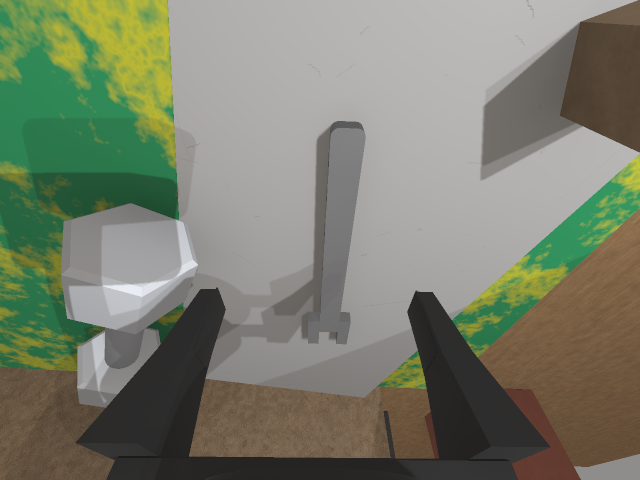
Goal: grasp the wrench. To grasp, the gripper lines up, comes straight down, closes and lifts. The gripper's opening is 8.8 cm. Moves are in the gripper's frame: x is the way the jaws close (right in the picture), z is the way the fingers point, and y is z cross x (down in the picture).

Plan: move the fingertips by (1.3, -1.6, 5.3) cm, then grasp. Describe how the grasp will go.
It's held firmly, and lifts cleanly.
